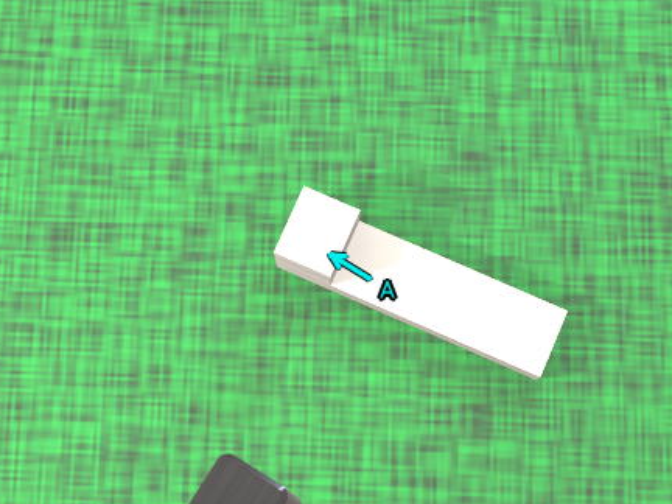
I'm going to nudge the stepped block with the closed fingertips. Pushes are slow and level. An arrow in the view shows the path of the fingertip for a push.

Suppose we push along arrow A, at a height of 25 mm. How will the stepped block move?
It slides along with almost no turn.
